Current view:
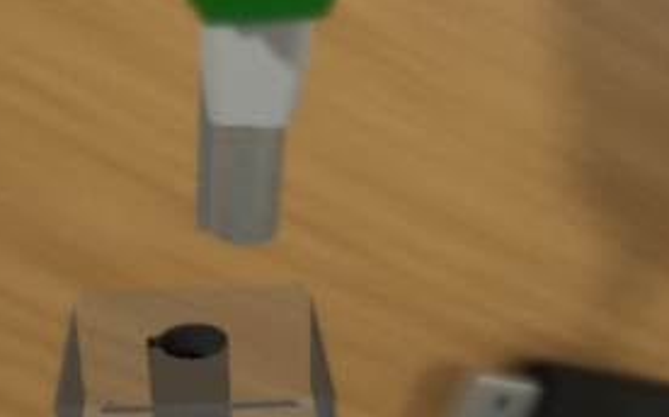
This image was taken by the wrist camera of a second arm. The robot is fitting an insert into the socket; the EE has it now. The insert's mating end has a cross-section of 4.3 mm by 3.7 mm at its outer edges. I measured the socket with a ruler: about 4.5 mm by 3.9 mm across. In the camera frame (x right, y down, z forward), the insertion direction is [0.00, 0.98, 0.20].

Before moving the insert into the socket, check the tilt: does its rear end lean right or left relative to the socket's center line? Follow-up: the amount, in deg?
Right, 3.5°
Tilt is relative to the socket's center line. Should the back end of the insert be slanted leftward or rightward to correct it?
It should be slanted leftward.
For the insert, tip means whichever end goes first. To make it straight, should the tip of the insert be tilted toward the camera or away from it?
The tip should be tilted 4.6° toward the camera.
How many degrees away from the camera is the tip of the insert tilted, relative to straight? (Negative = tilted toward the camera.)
4.6°
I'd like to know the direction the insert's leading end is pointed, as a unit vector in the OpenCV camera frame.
[-0.07, 0.96, 0.27]
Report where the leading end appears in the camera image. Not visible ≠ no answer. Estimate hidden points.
(243, 228)
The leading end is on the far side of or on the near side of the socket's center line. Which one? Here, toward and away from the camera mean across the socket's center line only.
Near side
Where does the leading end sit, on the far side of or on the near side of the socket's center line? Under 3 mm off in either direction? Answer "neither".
neither
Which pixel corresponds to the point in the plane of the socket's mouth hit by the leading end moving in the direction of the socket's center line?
(246, 352)
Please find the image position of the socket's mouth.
(192, 340)
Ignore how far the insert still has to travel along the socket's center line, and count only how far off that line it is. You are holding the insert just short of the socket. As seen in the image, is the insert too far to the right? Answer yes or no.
Yes
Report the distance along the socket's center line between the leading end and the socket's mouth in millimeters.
8 mm
